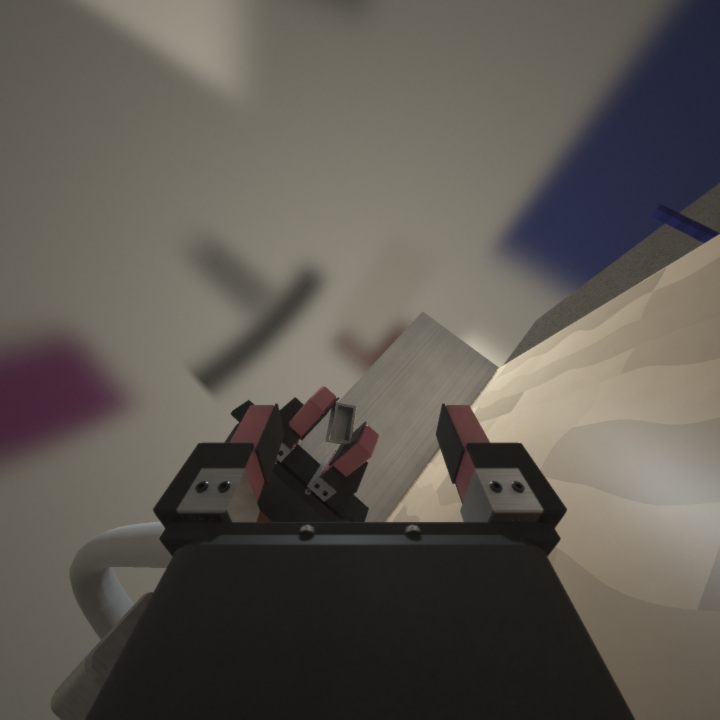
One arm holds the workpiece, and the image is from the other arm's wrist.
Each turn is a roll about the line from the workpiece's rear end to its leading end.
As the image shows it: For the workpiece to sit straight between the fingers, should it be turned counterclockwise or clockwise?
Clockwise
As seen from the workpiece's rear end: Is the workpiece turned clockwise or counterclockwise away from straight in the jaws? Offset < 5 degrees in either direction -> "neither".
Clockwise
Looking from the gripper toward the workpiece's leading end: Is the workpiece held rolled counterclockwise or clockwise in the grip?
Clockwise
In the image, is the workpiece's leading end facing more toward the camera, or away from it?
Toward
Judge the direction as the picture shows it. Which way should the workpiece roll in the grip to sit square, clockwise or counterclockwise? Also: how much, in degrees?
Clockwise, 31 degrees
